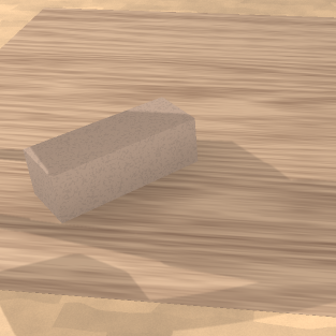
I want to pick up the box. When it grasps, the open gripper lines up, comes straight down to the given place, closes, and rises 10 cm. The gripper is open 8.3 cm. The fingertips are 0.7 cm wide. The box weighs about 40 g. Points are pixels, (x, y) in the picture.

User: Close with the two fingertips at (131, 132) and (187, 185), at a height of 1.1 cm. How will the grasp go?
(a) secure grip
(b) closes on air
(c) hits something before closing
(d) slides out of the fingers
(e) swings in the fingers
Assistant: a
